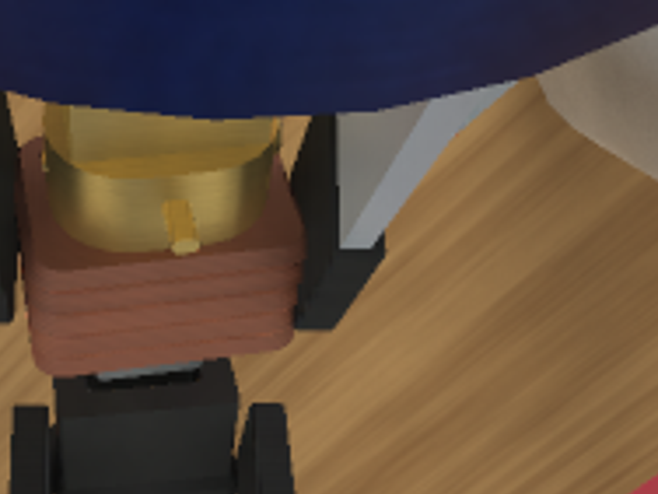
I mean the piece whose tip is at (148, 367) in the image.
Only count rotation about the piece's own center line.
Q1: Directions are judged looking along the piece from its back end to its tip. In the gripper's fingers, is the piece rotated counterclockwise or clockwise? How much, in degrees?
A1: counterclockwise, 11°

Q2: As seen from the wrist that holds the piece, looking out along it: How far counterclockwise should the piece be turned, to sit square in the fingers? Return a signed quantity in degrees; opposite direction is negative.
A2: -11

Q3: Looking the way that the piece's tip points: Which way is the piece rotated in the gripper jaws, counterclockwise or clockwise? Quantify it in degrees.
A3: counterclockwise, 11°
